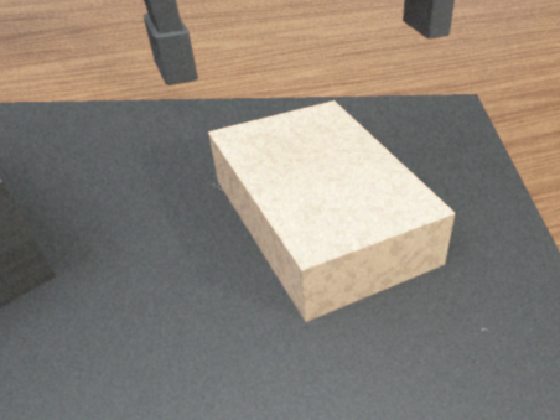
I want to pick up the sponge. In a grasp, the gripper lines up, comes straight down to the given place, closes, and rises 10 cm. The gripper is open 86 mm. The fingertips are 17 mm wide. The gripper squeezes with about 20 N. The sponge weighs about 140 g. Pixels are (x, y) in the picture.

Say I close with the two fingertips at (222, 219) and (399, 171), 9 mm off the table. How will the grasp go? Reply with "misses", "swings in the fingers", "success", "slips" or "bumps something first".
success
